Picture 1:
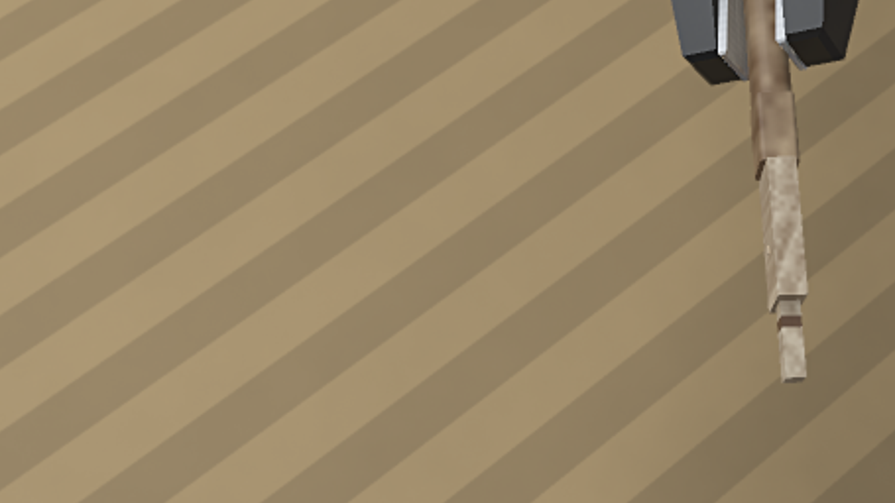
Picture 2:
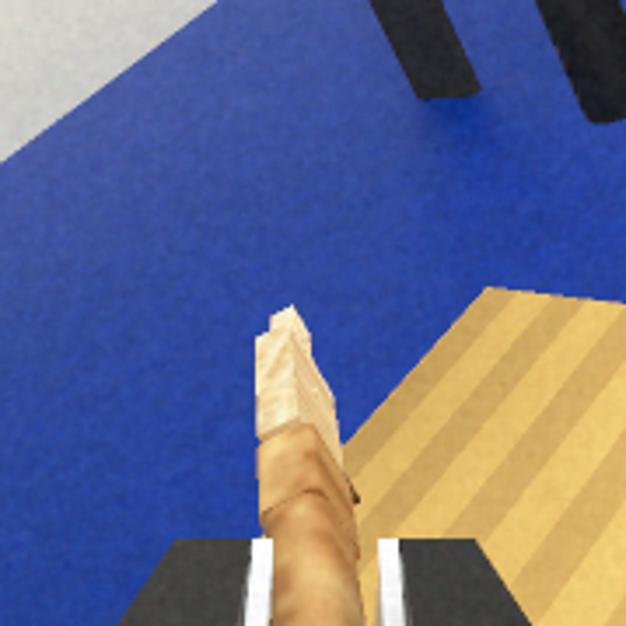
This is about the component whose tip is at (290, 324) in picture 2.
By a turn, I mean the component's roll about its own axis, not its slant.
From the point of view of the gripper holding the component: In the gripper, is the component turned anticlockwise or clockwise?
anticlockwise
